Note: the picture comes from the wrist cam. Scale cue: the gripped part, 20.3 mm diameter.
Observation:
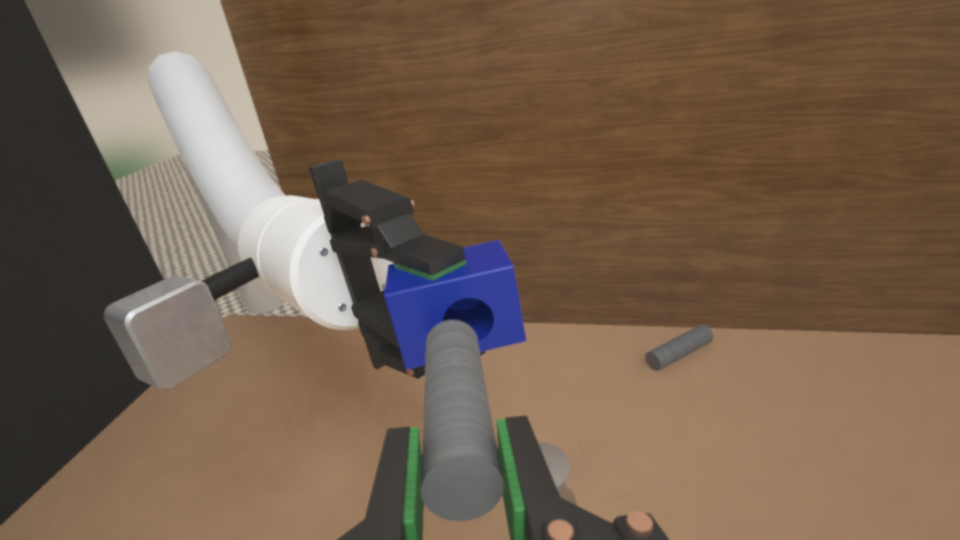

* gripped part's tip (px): (452, 343)
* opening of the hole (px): (468, 321)
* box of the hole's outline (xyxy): [442, 298, 493, 344]
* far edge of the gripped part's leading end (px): (456, 365)
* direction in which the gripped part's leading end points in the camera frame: [-0.09, -0.33, 0.94]
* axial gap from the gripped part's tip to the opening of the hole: 0.0083 m
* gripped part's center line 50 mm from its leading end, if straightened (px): (465, 427)
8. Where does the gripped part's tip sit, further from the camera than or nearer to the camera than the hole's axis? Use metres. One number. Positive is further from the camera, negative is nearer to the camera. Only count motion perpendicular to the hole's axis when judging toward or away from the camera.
+0.0037
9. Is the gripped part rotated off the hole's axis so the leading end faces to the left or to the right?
right
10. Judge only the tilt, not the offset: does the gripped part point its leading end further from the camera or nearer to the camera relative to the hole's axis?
further
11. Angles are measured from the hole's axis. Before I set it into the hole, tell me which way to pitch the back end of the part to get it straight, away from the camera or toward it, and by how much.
Away from the camera by 2°
